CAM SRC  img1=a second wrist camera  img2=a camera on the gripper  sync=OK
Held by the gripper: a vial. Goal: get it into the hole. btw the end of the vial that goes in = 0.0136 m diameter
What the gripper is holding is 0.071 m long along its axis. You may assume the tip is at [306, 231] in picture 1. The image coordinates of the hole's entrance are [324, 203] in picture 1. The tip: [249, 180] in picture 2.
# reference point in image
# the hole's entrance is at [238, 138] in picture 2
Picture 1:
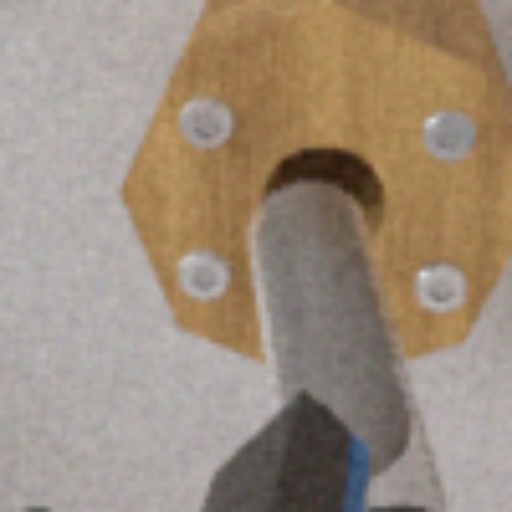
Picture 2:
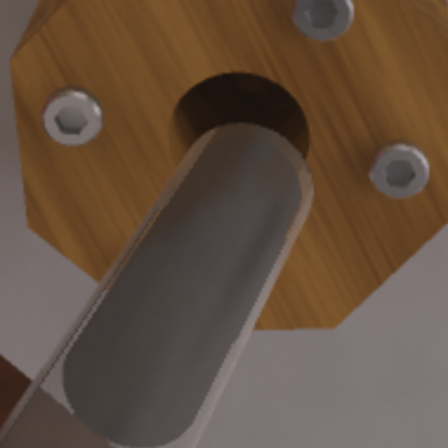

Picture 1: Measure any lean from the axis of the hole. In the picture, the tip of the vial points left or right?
left
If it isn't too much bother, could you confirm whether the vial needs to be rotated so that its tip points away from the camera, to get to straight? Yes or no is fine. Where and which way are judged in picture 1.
Yes
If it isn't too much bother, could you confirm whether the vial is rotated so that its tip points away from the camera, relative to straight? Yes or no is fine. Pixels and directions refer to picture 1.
No
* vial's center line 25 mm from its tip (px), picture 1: [332, 348]
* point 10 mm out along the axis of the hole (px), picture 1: [318, 237]
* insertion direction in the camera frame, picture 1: [0.01, -0.30, 0.95]
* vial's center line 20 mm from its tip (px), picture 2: [196, 274]
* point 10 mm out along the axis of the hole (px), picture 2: [233, 177]
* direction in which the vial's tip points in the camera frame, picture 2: [0.18, -0.38, 0.91]
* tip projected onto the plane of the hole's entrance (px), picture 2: [254, 139]
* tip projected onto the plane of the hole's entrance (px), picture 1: [312, 196]
